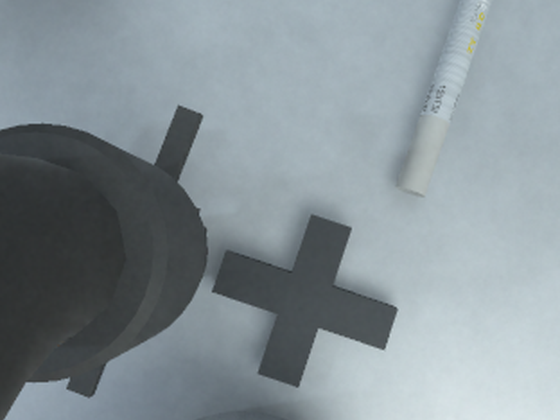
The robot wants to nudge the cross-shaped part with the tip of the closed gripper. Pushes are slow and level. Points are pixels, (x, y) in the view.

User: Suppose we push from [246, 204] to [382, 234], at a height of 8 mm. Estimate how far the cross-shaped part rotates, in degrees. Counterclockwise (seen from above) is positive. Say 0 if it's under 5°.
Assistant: -45
